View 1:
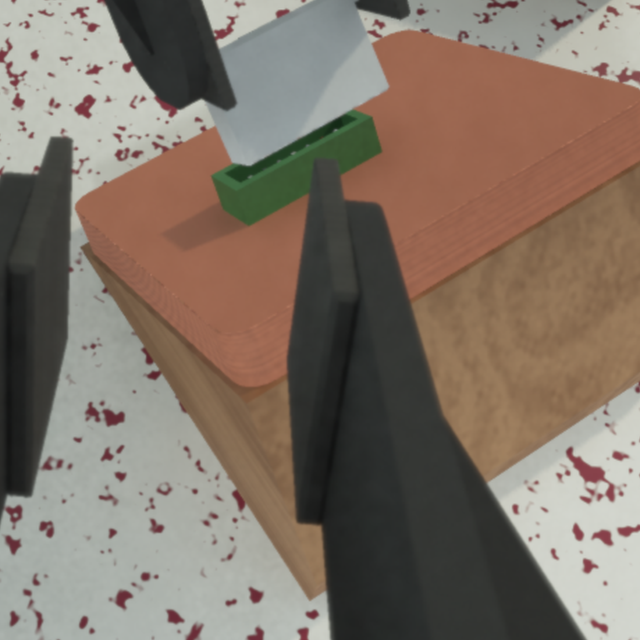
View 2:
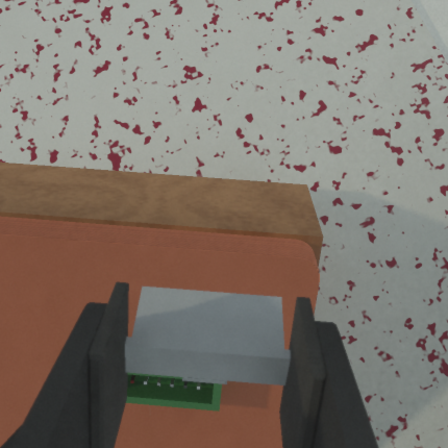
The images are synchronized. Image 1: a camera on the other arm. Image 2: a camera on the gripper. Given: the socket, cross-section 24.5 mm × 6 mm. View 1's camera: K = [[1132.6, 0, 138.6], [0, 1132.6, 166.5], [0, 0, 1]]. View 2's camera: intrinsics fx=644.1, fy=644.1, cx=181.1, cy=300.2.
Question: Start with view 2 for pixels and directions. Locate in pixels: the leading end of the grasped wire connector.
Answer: (210, 302)
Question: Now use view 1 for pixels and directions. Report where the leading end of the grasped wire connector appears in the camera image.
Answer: (311, 126)
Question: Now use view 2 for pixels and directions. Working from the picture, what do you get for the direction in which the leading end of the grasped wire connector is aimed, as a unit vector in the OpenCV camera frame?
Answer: [0.08, -0.64, 0.76]
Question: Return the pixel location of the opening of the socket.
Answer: (157, 388)
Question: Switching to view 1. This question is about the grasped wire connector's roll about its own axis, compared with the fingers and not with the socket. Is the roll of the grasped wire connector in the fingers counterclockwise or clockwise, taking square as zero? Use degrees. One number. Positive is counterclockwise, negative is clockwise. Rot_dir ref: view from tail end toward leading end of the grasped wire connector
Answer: 0
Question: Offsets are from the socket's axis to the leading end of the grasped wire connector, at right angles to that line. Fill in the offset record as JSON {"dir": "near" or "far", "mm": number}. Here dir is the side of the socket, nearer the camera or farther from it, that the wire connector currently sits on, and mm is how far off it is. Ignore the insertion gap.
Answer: {"dir": "near", "mm": 33.0}
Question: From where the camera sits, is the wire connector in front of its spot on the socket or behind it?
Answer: in front
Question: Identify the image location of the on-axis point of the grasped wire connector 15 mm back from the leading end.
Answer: (269, 29)
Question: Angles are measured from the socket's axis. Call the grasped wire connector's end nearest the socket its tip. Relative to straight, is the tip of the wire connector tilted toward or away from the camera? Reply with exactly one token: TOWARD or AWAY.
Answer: TOWARD
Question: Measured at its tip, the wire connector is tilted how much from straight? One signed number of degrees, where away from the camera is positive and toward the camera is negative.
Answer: -11°
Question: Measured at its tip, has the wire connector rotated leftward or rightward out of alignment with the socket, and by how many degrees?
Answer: Rightward, 6°
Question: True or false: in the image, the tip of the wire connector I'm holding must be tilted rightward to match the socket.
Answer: False
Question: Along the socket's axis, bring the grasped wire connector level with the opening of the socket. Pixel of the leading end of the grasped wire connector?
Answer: (344, 229)
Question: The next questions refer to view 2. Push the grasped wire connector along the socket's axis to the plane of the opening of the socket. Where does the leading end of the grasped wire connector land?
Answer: (214, 262)
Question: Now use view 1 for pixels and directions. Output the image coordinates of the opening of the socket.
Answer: (291, 146)
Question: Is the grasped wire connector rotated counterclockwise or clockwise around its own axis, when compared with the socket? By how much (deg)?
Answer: 0 deg
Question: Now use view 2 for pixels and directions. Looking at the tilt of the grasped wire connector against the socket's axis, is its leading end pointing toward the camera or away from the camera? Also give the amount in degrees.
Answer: Toward, 12 deg
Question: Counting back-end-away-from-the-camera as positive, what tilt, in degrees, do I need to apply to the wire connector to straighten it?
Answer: -12 degrees
